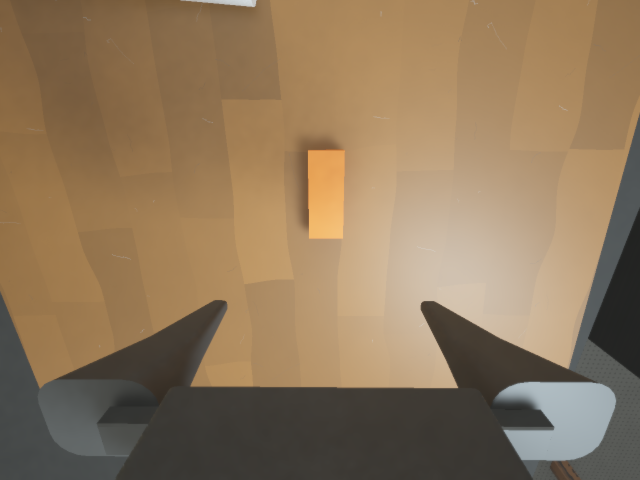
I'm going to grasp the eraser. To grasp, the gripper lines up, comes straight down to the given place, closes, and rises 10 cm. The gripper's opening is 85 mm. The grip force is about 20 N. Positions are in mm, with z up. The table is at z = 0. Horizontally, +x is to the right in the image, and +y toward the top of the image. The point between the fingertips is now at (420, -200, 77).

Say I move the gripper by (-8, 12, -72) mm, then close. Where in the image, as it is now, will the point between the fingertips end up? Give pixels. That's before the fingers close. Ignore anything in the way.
(311, 230)

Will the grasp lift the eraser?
Yes
